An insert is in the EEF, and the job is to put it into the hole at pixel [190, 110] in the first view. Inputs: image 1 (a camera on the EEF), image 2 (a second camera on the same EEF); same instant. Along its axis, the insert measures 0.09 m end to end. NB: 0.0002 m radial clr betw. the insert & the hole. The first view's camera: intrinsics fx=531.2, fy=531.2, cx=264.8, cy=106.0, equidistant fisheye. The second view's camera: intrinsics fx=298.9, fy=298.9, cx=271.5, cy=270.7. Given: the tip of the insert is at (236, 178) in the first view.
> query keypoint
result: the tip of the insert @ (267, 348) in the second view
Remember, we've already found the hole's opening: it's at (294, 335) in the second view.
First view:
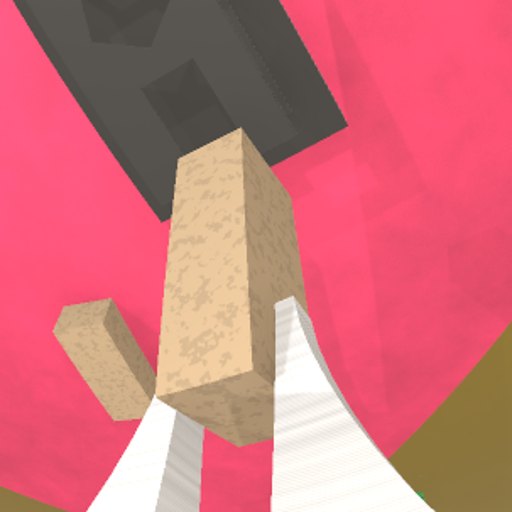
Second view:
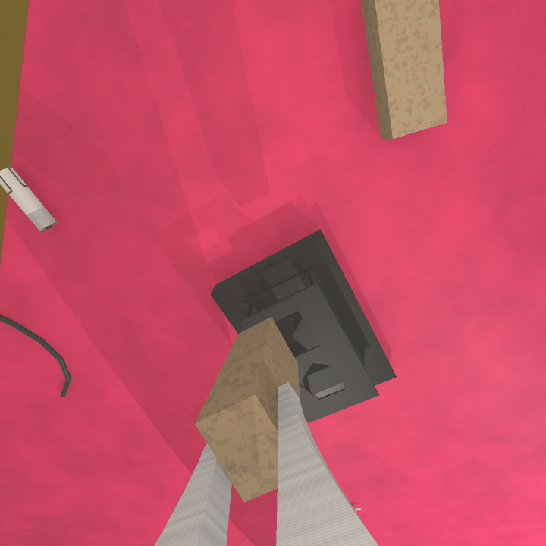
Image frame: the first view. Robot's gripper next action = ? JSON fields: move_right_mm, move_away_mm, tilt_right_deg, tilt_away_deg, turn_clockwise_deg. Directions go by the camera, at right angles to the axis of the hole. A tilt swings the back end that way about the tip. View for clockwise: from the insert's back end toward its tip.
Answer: {"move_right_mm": -22.3, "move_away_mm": -8.9, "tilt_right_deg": -5, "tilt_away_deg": -12, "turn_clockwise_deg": 0}
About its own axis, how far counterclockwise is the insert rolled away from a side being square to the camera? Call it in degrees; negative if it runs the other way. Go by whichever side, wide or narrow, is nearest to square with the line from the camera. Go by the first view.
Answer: 29.7
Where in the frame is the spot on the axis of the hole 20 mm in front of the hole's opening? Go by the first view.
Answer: (183, 128)
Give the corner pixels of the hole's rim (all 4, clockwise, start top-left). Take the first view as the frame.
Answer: (140, 89), (193, 58), (239, 132), (187, 160)
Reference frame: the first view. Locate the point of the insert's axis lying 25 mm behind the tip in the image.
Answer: (237, 228)
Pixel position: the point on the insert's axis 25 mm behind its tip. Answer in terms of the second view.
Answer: (264, 366)
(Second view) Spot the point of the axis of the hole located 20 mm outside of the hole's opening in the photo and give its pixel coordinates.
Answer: (296, 351)
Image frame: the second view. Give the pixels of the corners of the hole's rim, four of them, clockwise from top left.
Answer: (269, 324), (298, 310), (319, 346), (291, 358)
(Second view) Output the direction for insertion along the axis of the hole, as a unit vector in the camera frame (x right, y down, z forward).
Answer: [0.02, -0.37, 0.93]
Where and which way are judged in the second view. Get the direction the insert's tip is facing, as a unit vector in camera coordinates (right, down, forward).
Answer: [0.06, -0.15, 0.99]
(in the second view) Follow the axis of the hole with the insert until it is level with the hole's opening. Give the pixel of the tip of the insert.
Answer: (269, 320)
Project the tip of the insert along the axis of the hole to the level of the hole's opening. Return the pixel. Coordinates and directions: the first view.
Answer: (238, 141)
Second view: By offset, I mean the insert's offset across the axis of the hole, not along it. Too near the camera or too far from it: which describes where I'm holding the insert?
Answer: Too near the camera.
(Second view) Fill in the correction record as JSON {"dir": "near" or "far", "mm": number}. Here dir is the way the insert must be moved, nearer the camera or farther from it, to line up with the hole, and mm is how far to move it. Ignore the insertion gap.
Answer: {"dir": "far", "mm": 14.1}
